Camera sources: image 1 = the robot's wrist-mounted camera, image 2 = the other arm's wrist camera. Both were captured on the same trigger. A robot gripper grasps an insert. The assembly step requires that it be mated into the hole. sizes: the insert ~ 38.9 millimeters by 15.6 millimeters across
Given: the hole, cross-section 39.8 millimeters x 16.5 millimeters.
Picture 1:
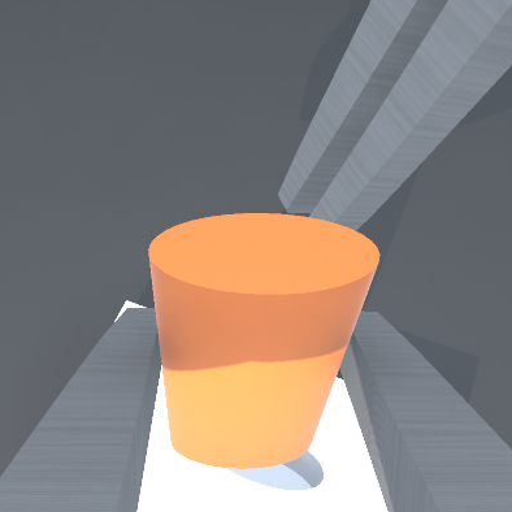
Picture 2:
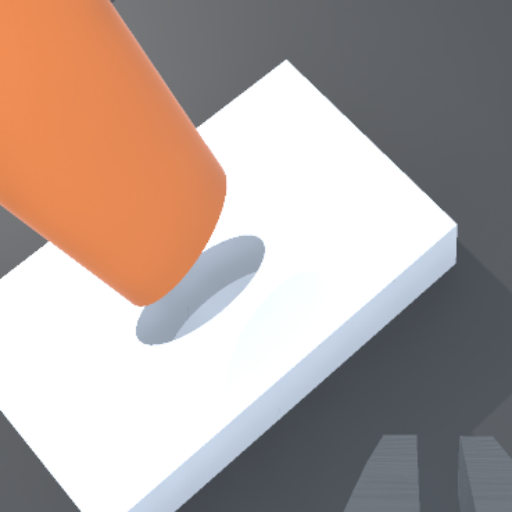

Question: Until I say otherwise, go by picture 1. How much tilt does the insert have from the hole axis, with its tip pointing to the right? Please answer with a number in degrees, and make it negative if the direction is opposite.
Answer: -1.7

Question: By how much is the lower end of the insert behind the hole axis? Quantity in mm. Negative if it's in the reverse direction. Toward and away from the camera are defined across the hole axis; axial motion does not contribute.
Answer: -3.4

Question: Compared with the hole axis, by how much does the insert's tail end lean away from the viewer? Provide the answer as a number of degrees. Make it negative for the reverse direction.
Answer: -3.2

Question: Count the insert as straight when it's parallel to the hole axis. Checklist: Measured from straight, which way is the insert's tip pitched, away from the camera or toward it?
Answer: The tip is pitched 3.2° away from the camera.

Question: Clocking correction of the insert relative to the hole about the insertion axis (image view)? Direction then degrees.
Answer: CW 21.8 deg
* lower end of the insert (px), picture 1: (241, 440)
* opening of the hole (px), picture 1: (259, 454)
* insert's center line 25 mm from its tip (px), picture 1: (245, 409)
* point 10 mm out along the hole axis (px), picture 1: (260, 442)
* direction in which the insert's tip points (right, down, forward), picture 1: [-0.06, 0.54, 0.84]
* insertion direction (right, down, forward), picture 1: [-0.03, 0.59, 0.81]
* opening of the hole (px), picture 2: (201, 288)
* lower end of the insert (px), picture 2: (177, 233)
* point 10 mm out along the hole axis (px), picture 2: (189, 274)
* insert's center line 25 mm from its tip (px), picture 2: (130, 183)
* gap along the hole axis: 20.0 mm
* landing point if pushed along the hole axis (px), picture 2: (202, 265)
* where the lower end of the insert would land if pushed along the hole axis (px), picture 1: (240, 464)
